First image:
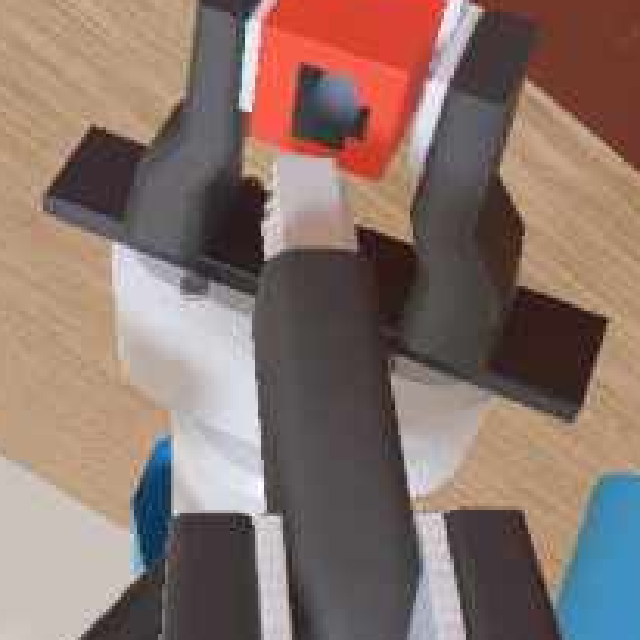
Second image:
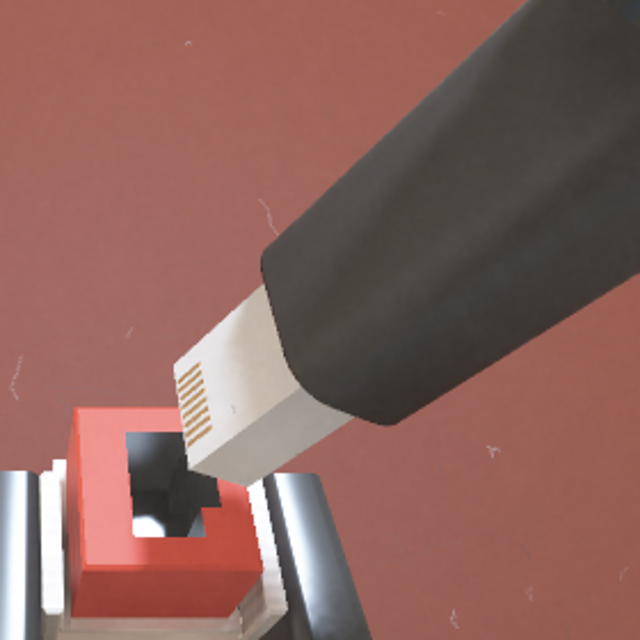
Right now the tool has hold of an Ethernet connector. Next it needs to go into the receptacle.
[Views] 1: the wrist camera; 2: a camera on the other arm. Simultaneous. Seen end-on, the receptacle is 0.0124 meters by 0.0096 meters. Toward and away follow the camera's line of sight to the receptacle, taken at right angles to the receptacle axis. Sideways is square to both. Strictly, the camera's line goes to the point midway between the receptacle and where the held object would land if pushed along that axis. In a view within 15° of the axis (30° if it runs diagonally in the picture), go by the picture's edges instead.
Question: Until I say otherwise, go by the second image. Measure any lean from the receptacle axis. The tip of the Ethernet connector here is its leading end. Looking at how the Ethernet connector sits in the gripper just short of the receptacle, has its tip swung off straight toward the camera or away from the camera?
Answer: Its tip has swung 15° toward the camera.
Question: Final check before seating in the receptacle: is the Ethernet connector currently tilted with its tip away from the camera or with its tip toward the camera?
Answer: It is tilted with its tip 15° toward the camera.
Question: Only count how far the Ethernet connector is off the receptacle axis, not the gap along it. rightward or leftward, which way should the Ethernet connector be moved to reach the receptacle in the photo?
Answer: leftward
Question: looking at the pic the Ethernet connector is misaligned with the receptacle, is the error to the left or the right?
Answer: to the right
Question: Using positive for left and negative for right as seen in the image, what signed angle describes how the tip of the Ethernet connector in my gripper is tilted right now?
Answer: 23°
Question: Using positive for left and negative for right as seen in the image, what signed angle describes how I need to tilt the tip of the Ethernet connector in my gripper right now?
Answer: -23°
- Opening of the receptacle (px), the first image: [322, 109]
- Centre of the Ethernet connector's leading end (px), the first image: [296, 191]
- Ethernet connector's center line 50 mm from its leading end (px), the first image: [346, 609]
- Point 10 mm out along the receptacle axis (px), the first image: [291, 164]
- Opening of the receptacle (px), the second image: [163, 481]
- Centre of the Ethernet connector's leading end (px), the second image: [207, 425]
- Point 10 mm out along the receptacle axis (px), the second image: [180, 436]
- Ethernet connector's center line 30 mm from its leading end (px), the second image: [482, 210]
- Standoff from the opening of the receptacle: 13 mm
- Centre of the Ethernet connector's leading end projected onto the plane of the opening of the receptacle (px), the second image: [182, 486]
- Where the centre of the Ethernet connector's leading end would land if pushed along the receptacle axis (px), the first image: [336, 117]
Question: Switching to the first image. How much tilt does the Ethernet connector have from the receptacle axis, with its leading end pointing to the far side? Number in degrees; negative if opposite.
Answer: 9
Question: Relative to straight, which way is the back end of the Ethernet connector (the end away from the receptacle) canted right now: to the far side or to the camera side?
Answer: Camera side
